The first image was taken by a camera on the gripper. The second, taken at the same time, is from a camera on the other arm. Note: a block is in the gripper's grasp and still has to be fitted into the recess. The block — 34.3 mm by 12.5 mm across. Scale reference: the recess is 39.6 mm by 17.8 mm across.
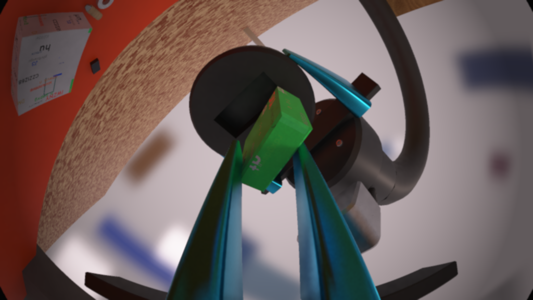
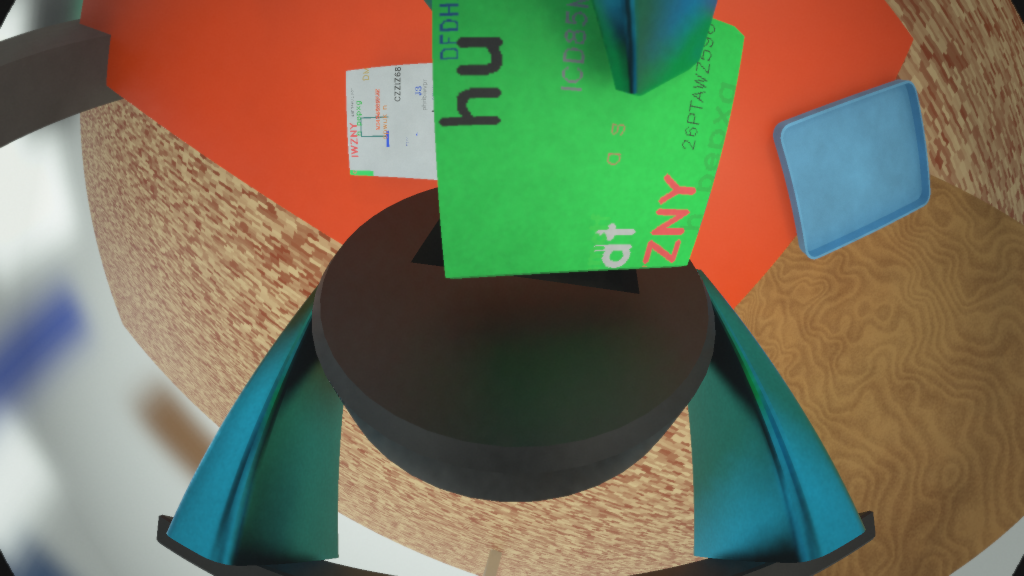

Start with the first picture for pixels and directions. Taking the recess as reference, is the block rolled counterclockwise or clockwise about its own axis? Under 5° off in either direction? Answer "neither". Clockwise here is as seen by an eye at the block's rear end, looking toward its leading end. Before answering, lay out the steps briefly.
Across its leading end, its midline runs from (262, 114) to (279, 124)
Matched to the recess, that would run from (264, 112) to (277, 126)
So it's rolled about 18° counterclockwise
So: Counterclockwise
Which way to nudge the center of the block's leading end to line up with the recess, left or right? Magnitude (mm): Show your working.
Leading end at (271, 119), recess at (248, 107)
Gap along the axis ≈ 7.9 mm
Pushed straight in, it lands at (270, 113)
Its miss has a component of 22.5 px right
Scale that way ≈ 1.82 px/mm
Offset = 22.5 / 1.82 = 12.4 mm
So: Left, 12.4 mm
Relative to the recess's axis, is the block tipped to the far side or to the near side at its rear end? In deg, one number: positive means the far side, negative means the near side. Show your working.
If it were straight, the block would be seen about 26° from end-on
It's seen about 24° from end-on
Its rear end leans 26 - 24 = 2° to the near side, so its leading end points to the far side
So: -2
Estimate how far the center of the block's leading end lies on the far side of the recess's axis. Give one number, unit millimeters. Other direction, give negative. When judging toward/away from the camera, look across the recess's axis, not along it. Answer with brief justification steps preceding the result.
The first picture: leading end at (271, 119), recess at (248, 107)
The second picture: leading end at (565, 250), recess at (529, 247)
Let g be the gap along the axis, d the offset away from the first picture's camera, and s the offset to the right in the first picture
s ≈ 12.4 mm
In the first picture it looks 4.0 mm out along the axis: 0.38 g + 0.91 d - 0.15 s = 4.0
In the second picture it looks -0.1 mm out along the axis: 0.82 g - 0.35 d - 0.45 s = -0.1
Solving: g = 8.0 mm, d = 3.1 mm
So: 3.1
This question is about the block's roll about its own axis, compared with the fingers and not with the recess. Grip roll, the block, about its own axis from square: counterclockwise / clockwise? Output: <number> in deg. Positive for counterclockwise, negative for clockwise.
-31
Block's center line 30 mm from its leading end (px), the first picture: (271, 151)
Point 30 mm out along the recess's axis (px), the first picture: (243, 135)
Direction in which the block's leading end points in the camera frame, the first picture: [0.02, -0.55, 0.83]
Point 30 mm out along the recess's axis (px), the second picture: (540, 80)
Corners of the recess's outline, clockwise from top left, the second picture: (443, 213), (630, 236), (639, 294), (410, 262)
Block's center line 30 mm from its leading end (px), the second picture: (589, 33)
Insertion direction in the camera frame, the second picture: [-0.03, 0.75, 0.66]
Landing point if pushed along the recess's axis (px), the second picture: (559, 291)
